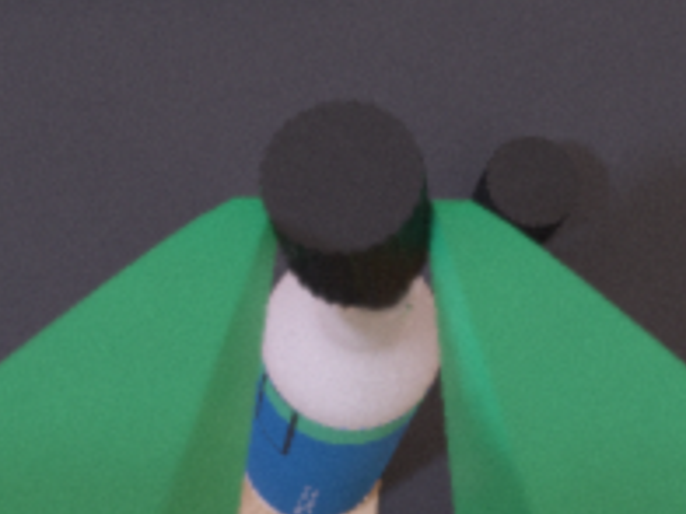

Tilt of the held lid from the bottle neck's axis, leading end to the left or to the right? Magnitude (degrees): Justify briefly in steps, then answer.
Leading end at (357, 235)
10 mm back along its center line: (348, 204)
If it were straight, that would be at (366, 204)
The difference has a component of 17.2 px to the left
At about 8.87 px/mm, that's 17.2 / 8.87 = 1.9 mm
Its tail end leans asin(1.9 / 10) = 11° that way, so its leading end points to the right
Answer: 11 degrees right
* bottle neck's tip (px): (374, 272)
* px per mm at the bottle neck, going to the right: 8.0
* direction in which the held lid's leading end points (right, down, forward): [0.10, 0.46, 0.88]
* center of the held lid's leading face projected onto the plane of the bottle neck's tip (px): (347, 270)
